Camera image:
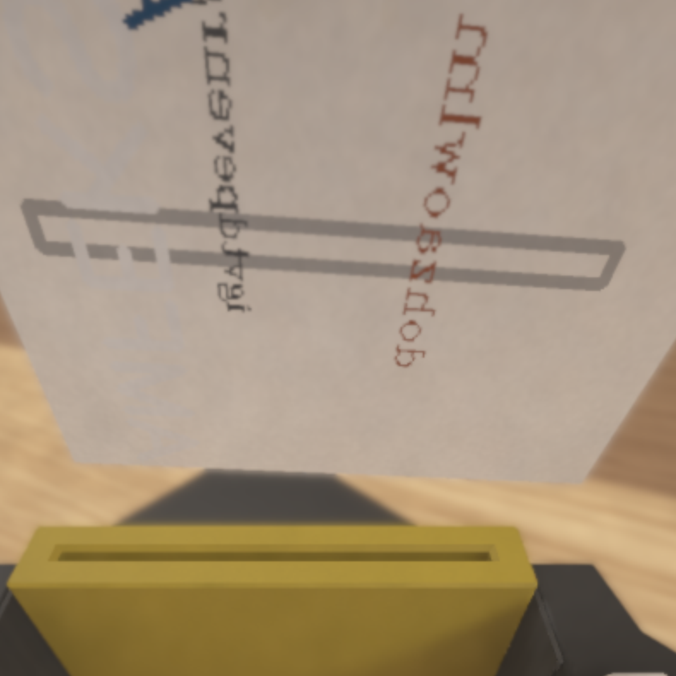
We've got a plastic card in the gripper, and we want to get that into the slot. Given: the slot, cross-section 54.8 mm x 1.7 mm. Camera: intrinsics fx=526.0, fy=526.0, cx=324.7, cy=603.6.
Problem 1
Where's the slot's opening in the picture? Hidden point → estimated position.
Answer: (274, 552)

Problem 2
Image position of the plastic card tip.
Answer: (335, 472)

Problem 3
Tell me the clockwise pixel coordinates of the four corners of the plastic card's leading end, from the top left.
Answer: (90, 459), (566, 479), (568, 485), (88, 465)

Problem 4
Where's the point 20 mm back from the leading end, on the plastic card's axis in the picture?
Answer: (357, 272)

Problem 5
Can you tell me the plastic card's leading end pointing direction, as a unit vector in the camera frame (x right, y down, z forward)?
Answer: [-0.07, 0.54, 0.84]

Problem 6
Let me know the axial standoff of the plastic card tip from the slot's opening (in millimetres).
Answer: 12.6

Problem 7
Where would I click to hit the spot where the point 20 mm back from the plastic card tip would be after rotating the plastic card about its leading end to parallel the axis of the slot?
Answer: (339, 258)

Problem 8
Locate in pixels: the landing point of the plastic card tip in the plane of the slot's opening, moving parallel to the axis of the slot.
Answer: (333, 556)

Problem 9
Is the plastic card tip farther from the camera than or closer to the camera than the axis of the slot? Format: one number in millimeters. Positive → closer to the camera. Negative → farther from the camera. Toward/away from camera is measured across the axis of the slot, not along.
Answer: 1.0

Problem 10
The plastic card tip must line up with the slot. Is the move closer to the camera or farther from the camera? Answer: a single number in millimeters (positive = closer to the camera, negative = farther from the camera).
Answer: -1.0

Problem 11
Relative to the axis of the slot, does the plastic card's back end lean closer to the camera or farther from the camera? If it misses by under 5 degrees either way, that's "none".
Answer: Closer

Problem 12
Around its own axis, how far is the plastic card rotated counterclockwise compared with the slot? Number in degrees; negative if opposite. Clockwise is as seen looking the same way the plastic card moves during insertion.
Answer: 1
